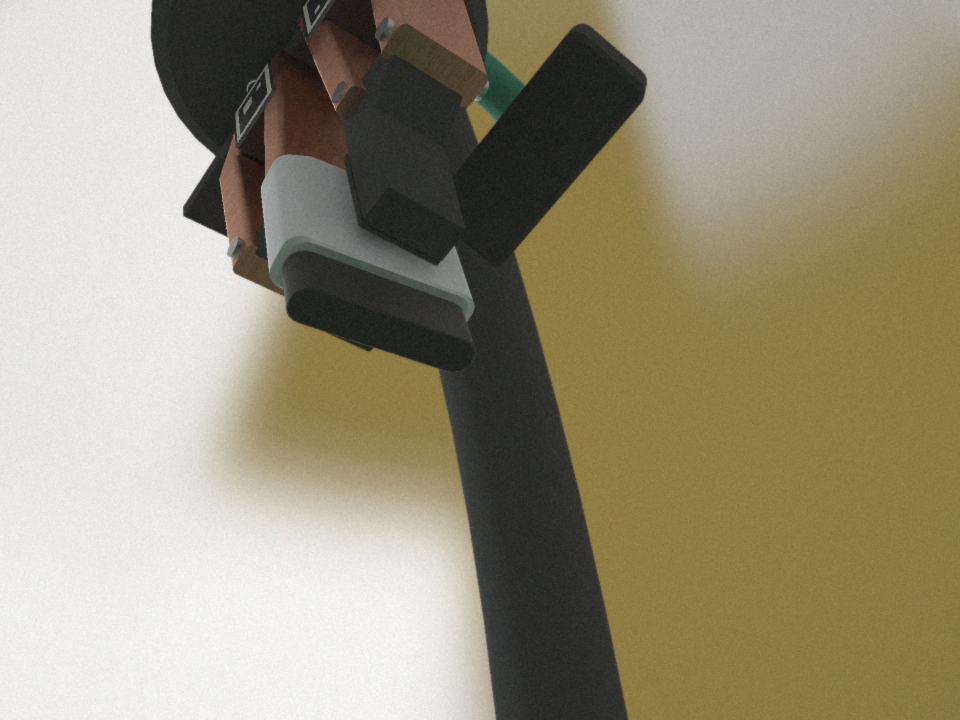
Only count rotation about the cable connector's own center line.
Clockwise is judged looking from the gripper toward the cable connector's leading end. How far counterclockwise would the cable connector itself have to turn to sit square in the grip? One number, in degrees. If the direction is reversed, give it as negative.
+7
